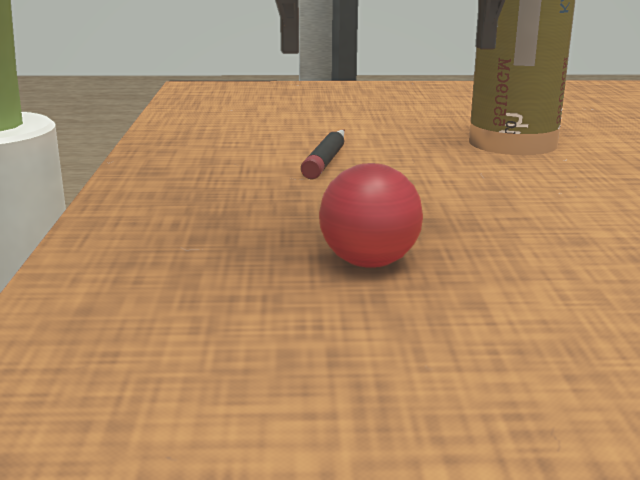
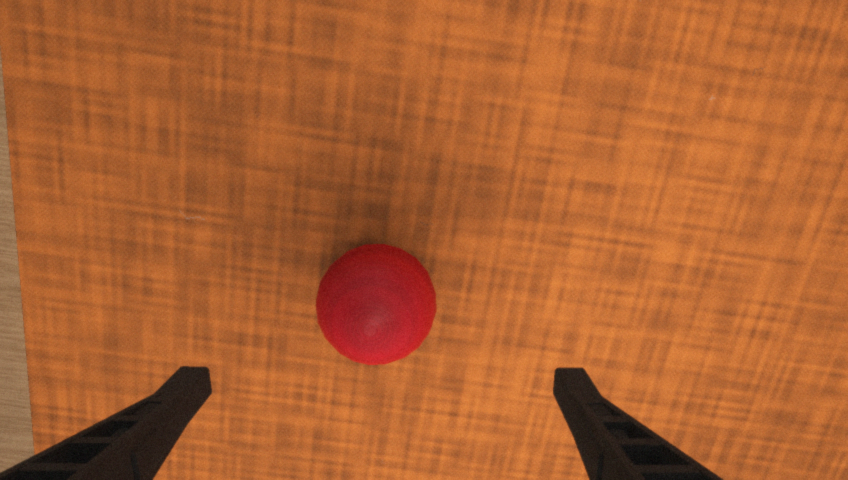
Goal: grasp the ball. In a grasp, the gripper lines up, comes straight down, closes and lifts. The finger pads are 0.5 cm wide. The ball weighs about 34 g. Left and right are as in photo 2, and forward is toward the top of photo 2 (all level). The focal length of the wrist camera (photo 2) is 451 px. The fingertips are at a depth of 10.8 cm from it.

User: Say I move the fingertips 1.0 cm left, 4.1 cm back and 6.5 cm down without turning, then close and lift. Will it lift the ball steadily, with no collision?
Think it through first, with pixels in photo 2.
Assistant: Open fingertips: [271, 381] and [475, 381]
Their height above the table: 3.2 cm
Way in: clear.
Between the pads: nothing. They close 0.5 cm to the side of it.
Answer: No
